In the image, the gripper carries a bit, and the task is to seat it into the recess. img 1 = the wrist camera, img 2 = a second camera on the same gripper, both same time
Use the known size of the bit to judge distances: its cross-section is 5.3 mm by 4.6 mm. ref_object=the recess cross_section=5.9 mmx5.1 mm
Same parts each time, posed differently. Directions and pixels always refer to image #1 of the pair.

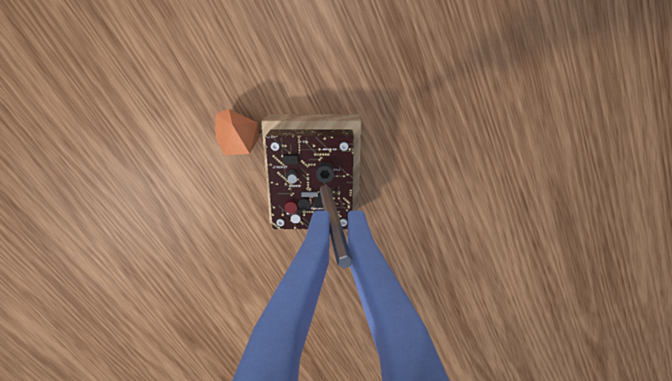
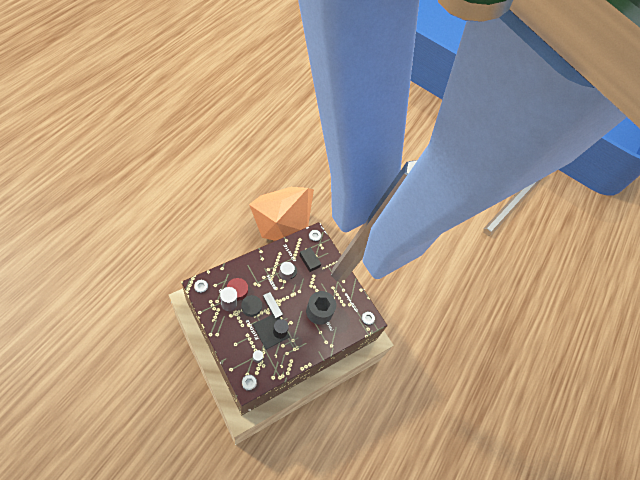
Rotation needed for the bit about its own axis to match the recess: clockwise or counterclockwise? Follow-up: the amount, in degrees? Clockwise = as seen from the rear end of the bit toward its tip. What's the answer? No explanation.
Clockwise, 17°

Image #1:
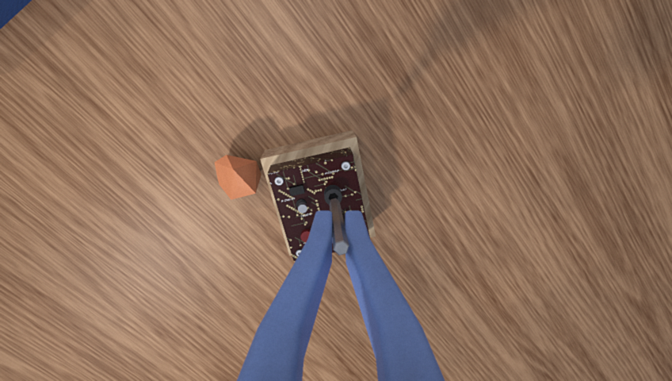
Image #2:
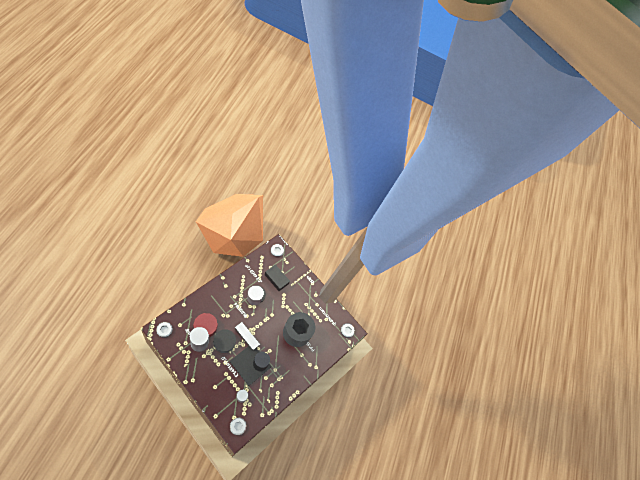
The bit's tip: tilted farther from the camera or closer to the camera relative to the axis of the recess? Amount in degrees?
Farther, 9°
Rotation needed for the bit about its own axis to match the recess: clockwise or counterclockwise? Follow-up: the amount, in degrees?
Clockwise, 2°

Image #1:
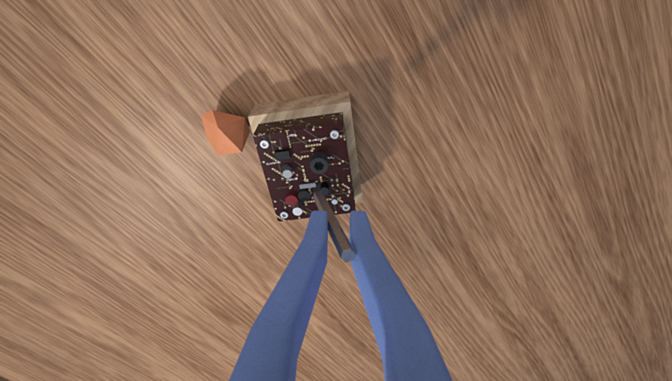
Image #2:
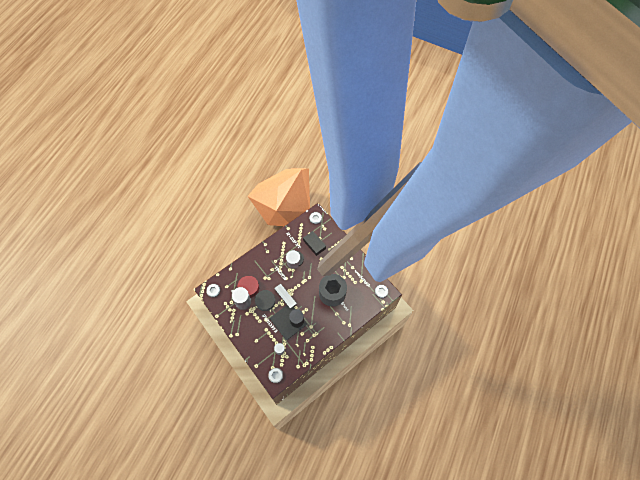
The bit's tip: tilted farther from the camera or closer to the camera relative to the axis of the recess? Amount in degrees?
Farther, 15°
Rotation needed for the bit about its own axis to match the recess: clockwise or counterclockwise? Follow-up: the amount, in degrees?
Clockwise, 3°

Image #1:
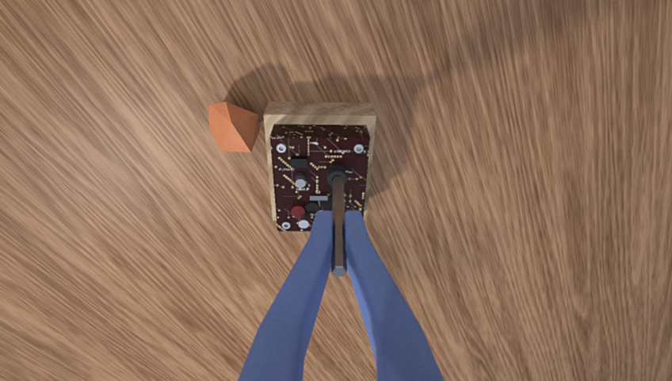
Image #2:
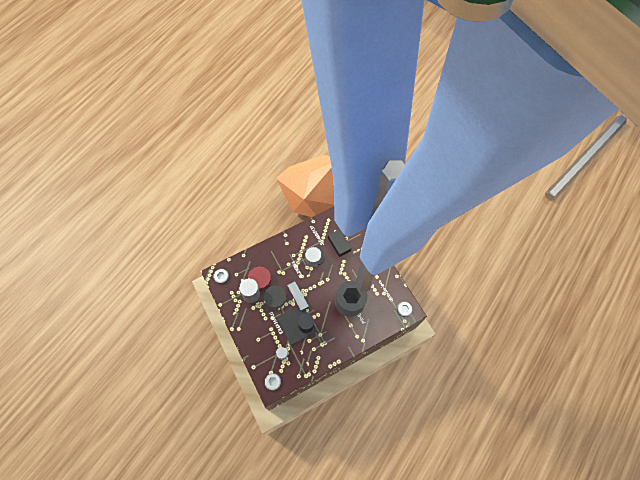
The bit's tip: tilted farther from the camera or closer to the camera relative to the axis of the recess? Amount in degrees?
Farther, 1°
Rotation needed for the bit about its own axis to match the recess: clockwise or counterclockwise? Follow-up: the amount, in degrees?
Clockwise, 1°

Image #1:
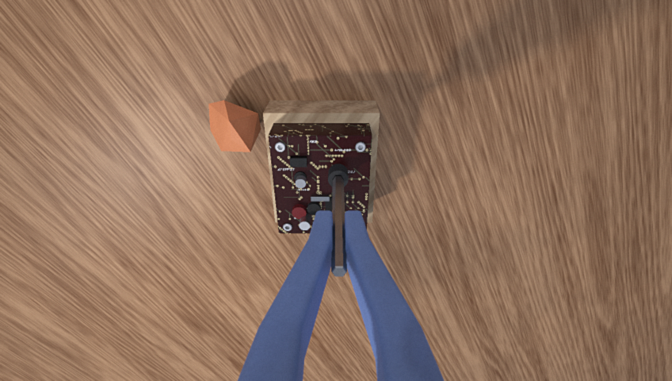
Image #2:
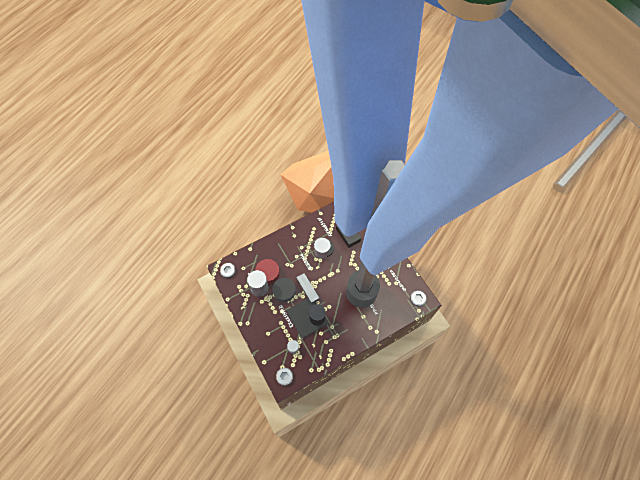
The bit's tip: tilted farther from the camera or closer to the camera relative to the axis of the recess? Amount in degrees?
0°
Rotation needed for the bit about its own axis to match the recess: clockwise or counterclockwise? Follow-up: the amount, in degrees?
0°
